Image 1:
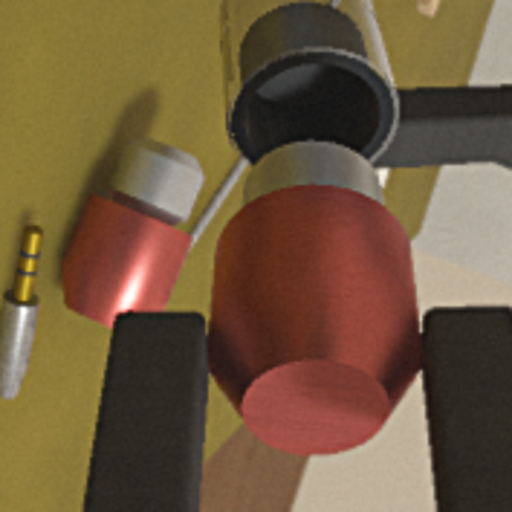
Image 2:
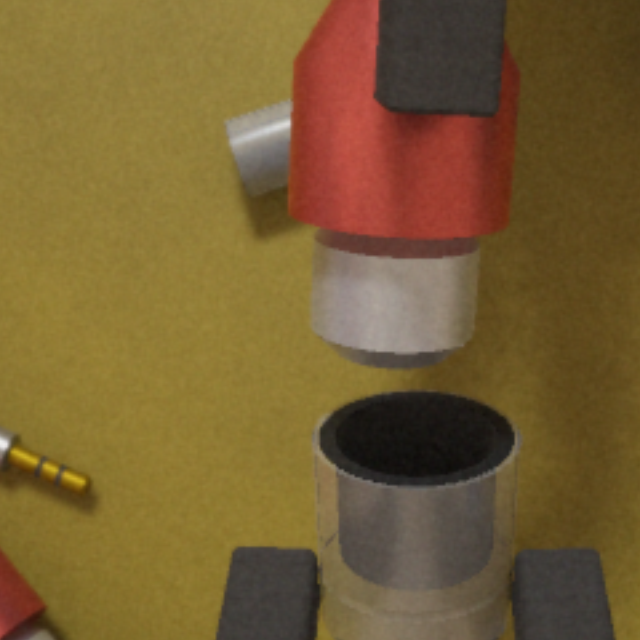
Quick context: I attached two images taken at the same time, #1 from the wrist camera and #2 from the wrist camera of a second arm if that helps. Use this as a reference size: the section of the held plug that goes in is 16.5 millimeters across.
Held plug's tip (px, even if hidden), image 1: [312, 185]
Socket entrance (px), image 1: [313, 119]
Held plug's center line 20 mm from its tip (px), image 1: [314, 299]
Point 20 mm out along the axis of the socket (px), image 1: [332, 229]
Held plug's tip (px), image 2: [390, 350]
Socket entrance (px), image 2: [416, 435]
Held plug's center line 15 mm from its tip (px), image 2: [399, 204]
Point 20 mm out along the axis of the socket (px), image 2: [417, 254]
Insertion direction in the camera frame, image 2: [-0.01, 0.93, 0.37]
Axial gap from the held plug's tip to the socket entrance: 9.5 mm
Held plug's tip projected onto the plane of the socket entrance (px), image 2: [391, 431]
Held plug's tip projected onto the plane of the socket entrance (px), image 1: [304, 135]

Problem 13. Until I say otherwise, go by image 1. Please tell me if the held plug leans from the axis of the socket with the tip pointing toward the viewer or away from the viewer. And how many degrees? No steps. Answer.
4.8 degrees away

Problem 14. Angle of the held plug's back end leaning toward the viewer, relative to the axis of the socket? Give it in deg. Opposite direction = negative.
4.8

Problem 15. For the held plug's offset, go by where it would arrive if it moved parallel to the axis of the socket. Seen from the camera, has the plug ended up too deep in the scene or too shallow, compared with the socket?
Too deep

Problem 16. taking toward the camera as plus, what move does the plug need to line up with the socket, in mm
+2.4 mm

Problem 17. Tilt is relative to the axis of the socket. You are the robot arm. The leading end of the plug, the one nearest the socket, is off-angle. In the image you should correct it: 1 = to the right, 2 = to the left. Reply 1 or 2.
2

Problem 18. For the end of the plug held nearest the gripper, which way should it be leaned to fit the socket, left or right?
right

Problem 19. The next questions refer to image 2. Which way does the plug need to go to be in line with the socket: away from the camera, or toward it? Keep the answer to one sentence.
It needs to go toward the camera.

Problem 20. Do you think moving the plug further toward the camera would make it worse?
No
